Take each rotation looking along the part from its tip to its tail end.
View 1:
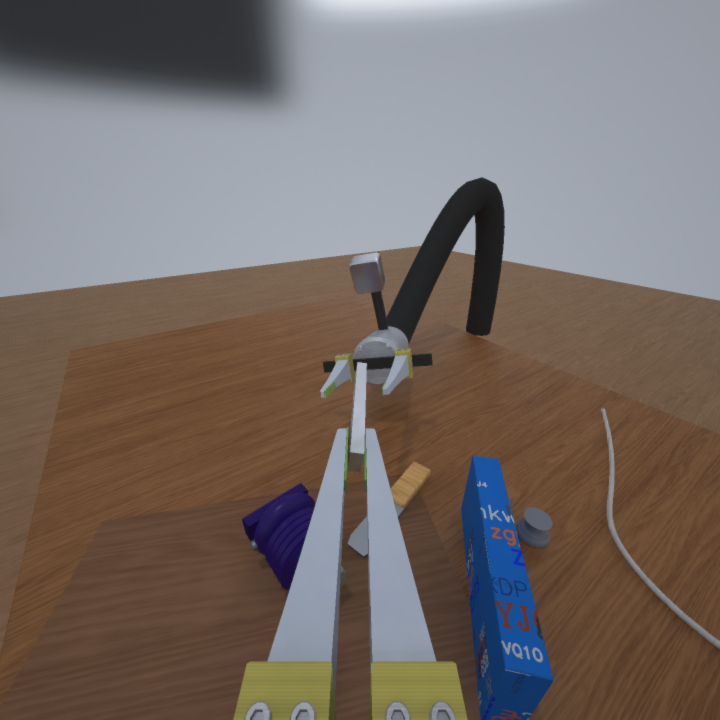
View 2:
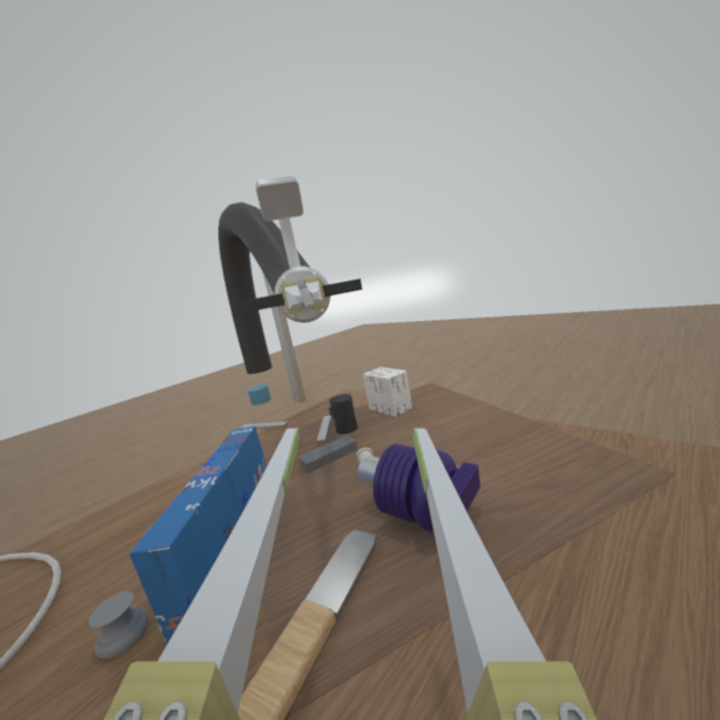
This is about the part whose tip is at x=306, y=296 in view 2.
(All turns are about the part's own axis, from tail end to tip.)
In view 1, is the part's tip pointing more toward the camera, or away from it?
away

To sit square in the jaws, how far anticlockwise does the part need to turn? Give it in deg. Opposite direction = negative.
-9
